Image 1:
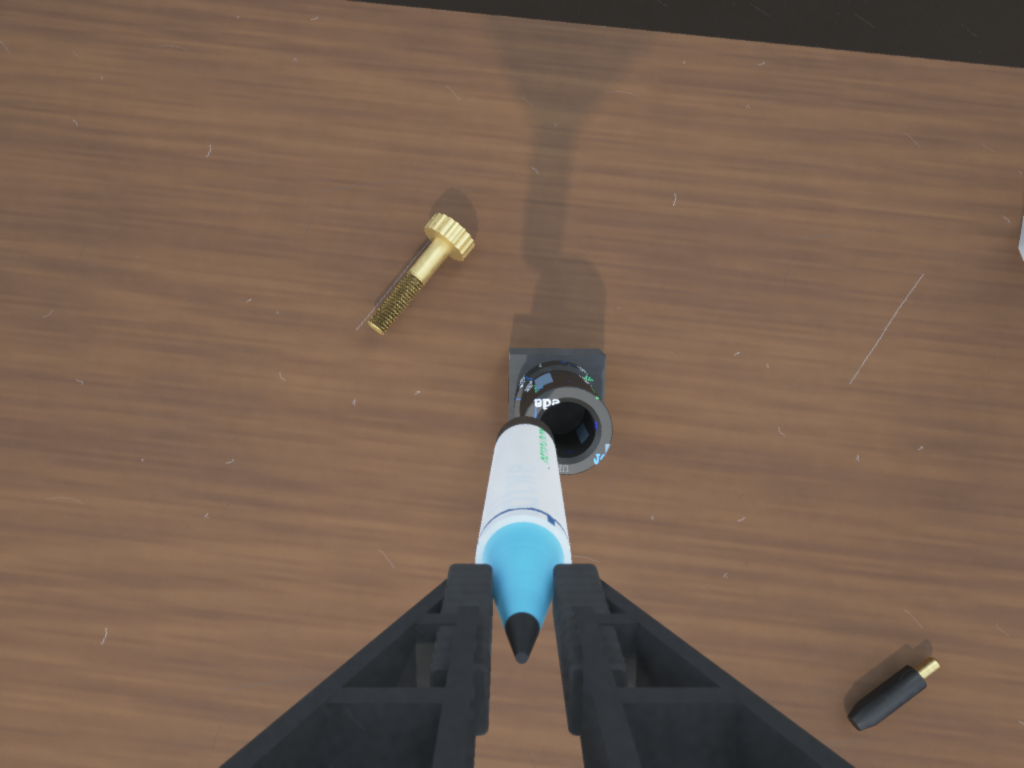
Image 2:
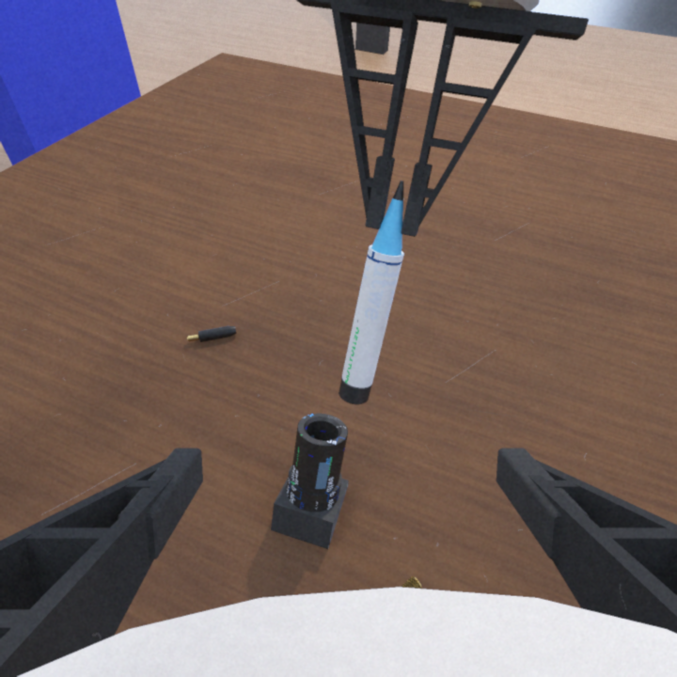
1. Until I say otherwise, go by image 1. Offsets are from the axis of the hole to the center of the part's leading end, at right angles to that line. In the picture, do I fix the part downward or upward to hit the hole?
Fix it downward in the picture.
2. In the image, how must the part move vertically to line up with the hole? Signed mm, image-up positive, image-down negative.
-3.5 mm
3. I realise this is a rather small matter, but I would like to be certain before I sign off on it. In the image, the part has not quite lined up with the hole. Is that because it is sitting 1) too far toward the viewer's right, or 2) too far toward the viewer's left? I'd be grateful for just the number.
2
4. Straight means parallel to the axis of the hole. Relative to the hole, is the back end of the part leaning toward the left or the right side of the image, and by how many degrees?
Toward the left side, 2 degrees
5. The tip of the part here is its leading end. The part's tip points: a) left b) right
b
